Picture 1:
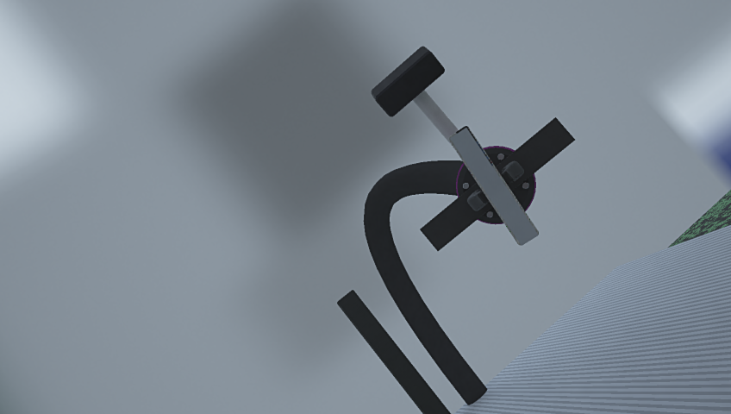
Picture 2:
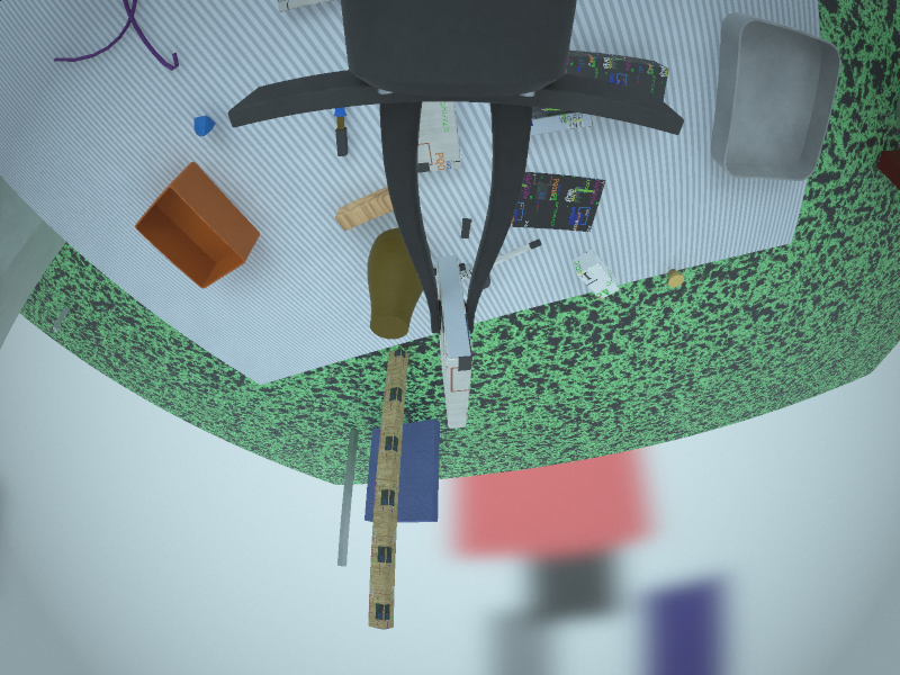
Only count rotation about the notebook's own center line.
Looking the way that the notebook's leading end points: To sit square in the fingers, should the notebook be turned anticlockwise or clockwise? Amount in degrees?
clockwise, 7°

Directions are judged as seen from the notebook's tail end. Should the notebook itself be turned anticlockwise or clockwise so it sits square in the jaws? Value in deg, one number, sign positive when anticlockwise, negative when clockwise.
-7

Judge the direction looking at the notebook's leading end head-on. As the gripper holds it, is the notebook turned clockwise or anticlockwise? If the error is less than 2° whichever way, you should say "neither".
clockwise
